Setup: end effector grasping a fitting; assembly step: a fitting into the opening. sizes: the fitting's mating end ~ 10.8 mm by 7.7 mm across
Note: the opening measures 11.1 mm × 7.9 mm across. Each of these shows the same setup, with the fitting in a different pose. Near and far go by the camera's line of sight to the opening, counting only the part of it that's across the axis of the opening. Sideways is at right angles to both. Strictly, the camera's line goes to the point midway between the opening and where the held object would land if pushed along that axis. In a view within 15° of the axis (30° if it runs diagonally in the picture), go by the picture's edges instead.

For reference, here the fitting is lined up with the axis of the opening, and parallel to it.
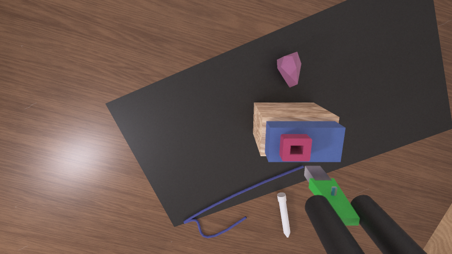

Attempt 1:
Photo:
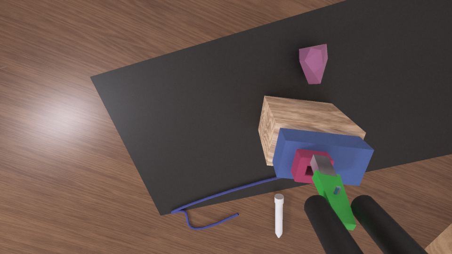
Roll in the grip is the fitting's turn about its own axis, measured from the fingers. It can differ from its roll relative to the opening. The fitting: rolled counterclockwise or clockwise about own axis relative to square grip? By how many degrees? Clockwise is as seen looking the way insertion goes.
Clockwise, 9°
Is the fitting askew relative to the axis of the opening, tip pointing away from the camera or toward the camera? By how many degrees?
Toward, 1°
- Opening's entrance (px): [313, 171]
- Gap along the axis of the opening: 1.2 mm

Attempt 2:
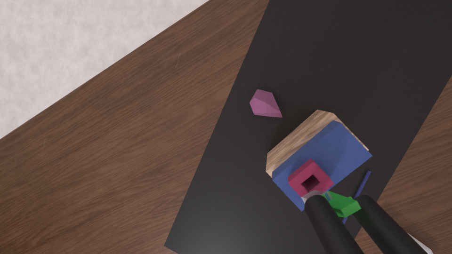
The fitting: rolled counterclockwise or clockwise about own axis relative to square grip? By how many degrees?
Counterclockwise, 27°
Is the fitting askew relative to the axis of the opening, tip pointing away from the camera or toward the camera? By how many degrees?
Away, 12°
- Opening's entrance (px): [310, 183]
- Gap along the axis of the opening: 2.4 mm

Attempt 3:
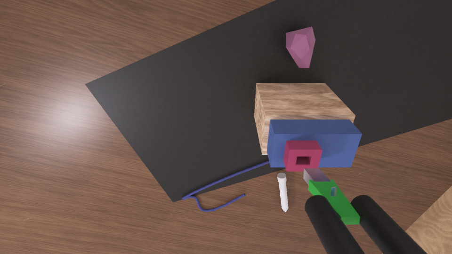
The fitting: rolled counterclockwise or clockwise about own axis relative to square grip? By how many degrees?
0°
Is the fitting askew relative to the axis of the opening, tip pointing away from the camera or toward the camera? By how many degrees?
Away, 15°
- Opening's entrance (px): [303, 160]
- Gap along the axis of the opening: 13.0 mm
